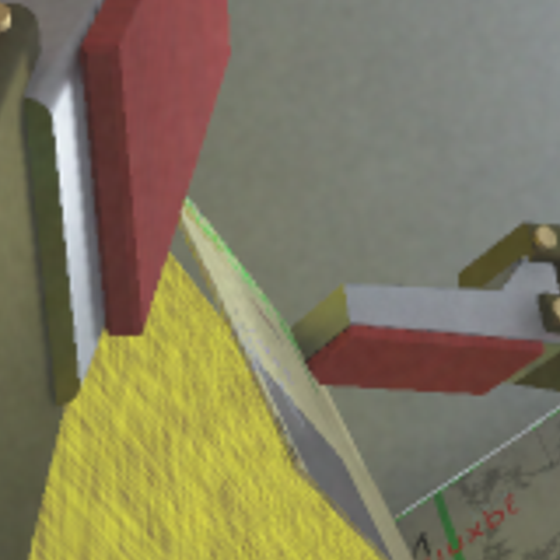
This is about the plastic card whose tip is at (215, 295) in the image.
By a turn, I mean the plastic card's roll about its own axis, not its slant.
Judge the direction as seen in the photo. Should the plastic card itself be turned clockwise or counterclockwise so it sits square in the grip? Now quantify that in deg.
18° clockwise

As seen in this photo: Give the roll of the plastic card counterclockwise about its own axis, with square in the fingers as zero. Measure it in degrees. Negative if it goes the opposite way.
18

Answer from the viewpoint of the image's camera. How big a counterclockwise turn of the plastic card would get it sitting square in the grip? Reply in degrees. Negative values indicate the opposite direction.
-18
